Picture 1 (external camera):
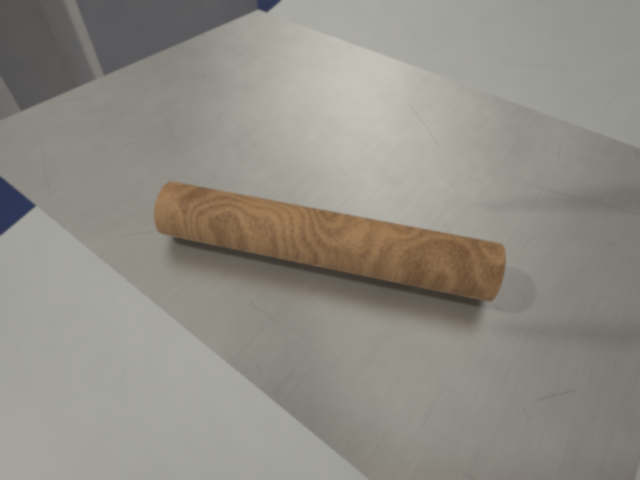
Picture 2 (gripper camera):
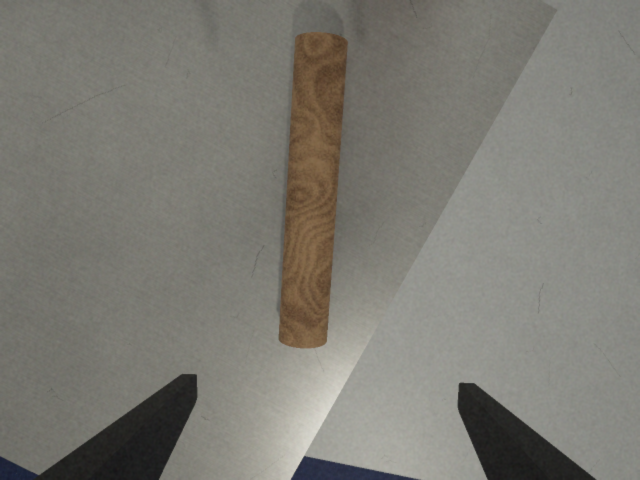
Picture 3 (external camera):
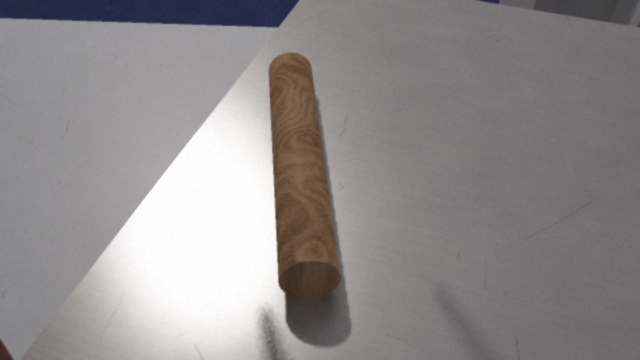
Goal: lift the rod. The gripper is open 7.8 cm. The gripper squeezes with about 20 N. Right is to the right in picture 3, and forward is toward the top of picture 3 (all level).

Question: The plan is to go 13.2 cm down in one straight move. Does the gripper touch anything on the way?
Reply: No
